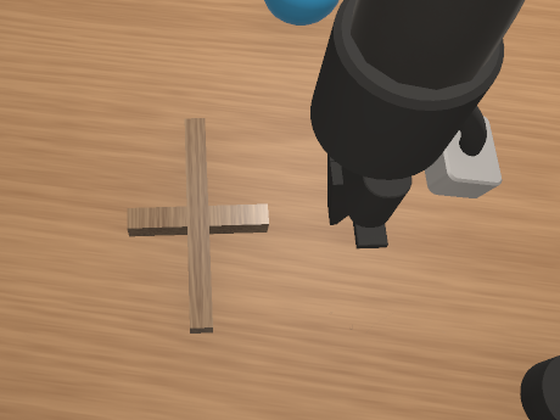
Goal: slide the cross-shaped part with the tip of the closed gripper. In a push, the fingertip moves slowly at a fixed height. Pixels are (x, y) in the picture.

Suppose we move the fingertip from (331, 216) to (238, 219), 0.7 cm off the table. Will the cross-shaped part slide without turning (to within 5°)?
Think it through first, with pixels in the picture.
In the picture, it goes mostly left.
The center of mass is at (197, 220).
The push's line passes through the center of mass.
Pushing left, through the center of mass, slides it with almost no turn.
Answer: Yes
